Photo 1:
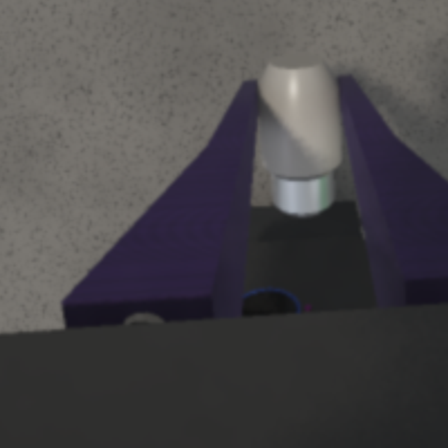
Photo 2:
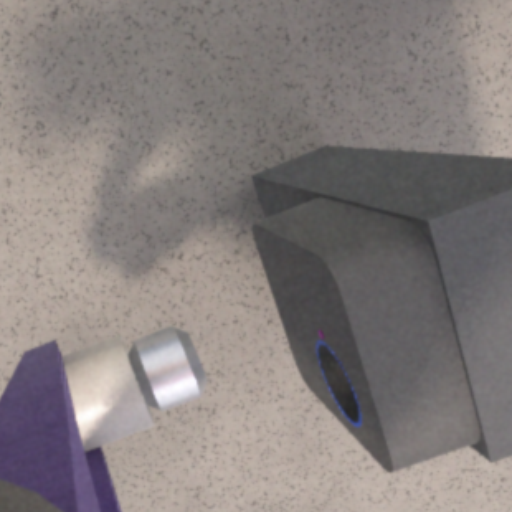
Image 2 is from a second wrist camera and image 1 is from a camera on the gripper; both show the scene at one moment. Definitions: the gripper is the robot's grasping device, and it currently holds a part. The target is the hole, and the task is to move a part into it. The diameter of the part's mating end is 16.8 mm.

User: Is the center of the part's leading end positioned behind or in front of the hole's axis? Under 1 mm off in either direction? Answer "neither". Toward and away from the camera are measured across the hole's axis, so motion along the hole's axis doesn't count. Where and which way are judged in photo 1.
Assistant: behind
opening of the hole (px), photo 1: [265, 311]
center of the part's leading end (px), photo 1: [304, 205]
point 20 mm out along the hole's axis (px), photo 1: [260, 244]
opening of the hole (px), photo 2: [337, 383]
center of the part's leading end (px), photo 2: [197, 357]
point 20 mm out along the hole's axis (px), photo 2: [245, 416]
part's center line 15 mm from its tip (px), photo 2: [133, 381]
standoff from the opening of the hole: 24 mm
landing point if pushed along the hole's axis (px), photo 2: [303, 317]
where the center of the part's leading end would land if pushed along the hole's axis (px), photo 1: [308, 283]
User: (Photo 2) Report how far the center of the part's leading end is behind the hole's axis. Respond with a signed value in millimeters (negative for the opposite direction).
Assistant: 4
